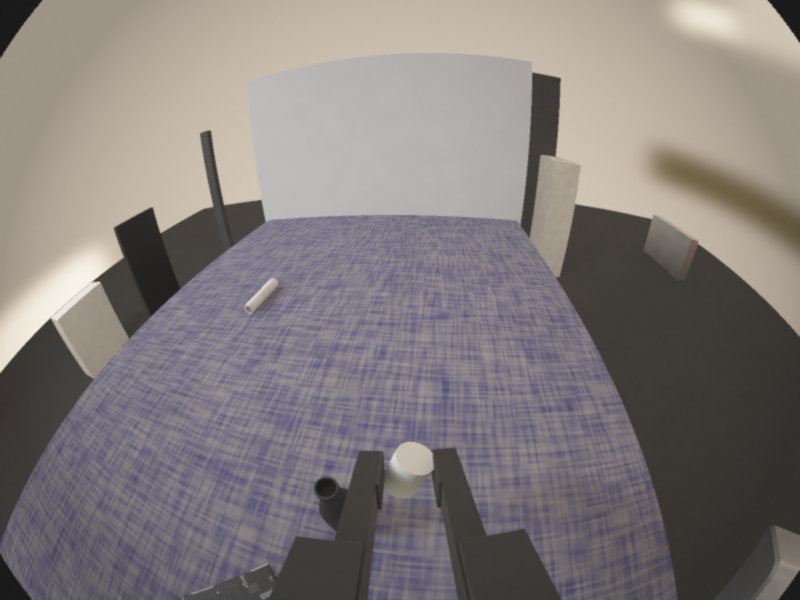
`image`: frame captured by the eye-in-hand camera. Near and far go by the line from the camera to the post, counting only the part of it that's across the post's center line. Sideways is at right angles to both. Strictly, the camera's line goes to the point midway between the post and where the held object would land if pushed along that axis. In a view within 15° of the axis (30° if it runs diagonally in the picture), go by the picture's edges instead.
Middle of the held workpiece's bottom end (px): (399, 482)
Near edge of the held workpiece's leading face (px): (408, 498)
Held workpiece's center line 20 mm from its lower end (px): (413, 462)
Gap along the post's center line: 6.9 mm
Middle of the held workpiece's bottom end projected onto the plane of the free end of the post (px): (400, 487)
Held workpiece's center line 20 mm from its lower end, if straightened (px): (398, 467)

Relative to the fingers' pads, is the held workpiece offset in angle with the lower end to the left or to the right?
Left
